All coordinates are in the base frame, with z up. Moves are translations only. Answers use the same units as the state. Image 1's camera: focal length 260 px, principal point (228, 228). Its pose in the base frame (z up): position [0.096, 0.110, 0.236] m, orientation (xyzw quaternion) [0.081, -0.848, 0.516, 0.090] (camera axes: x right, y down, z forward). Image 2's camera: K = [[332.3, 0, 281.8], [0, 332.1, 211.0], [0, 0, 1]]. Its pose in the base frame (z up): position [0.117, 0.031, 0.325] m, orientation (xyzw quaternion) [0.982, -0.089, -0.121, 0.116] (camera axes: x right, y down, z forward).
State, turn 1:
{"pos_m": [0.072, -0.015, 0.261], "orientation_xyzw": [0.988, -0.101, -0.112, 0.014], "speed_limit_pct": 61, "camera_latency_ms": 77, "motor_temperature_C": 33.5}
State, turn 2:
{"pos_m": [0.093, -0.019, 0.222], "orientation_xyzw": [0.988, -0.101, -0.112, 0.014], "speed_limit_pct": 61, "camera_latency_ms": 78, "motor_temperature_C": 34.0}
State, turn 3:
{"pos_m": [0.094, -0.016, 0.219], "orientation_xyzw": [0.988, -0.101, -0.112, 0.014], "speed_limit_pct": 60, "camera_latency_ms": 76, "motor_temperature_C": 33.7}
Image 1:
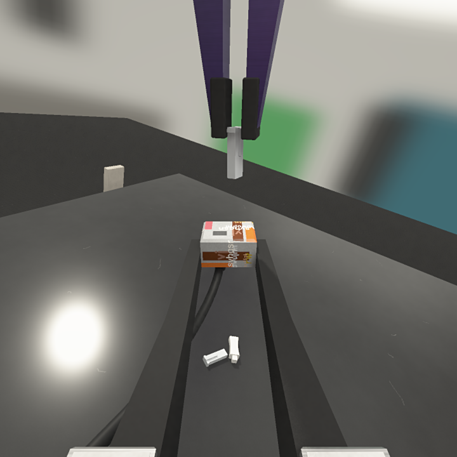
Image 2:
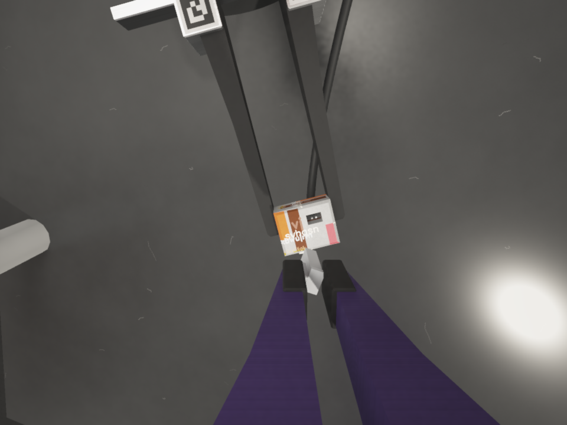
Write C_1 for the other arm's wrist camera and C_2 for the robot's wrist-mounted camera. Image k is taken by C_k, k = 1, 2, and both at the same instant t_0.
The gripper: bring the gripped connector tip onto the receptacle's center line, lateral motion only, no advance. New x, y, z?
[0.101, -0.008, 0.217]
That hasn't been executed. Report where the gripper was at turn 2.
[0.093, -0.019, 0.222]
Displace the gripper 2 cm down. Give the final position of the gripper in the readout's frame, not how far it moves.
[0.094, -0.016, 0.199]
